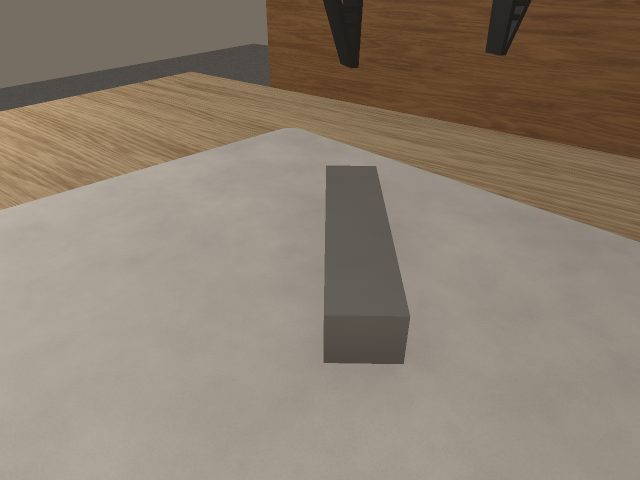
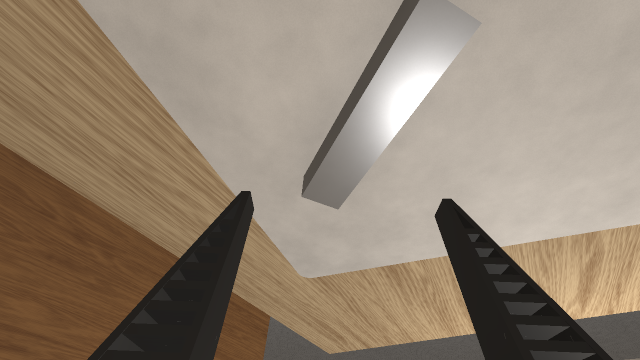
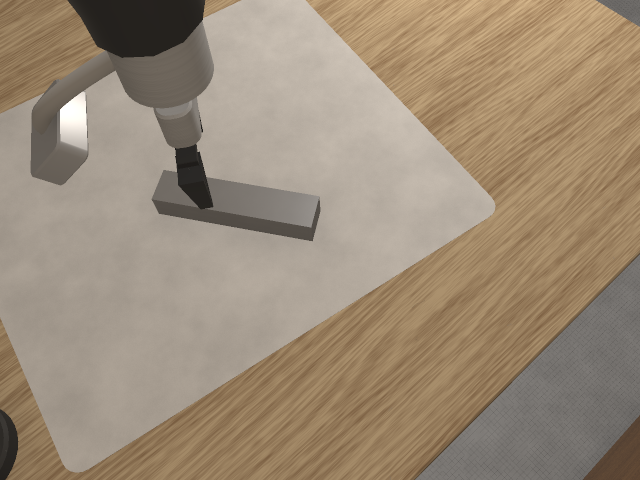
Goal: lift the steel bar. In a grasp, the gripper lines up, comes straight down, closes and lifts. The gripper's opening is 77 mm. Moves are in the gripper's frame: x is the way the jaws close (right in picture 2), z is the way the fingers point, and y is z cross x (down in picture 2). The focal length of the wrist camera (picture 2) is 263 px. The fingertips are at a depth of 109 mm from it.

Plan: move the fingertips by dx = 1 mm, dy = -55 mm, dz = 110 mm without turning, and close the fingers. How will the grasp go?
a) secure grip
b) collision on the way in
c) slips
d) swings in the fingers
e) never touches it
b

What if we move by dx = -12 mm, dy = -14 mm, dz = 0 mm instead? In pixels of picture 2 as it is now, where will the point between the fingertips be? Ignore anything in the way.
(315, 177)

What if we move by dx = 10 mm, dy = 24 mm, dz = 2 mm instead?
(361, 237)

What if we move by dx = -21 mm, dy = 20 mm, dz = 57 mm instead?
(305, 159)

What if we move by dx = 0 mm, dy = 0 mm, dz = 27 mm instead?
(342, 163)
